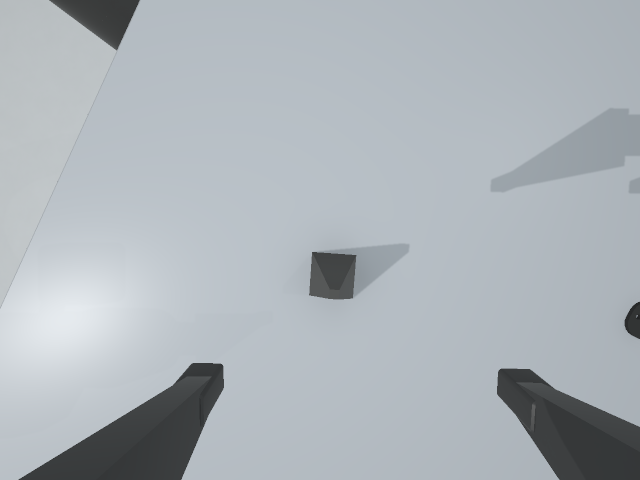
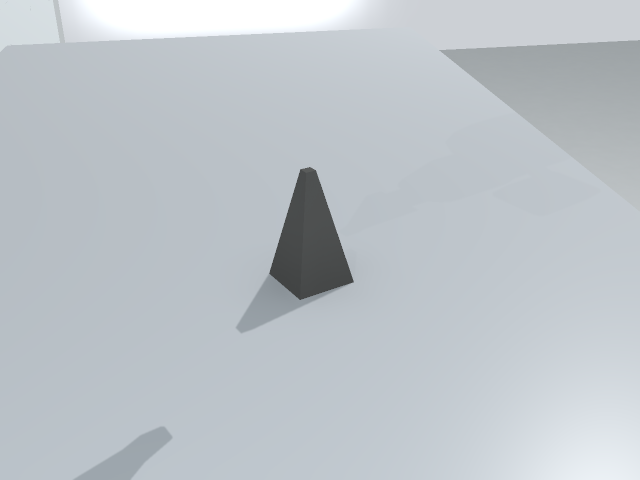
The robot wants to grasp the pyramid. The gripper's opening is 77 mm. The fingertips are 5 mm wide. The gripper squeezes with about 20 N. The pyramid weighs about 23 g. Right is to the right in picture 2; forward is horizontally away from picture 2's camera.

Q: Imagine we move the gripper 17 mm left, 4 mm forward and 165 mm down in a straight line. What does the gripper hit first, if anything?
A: Nothing
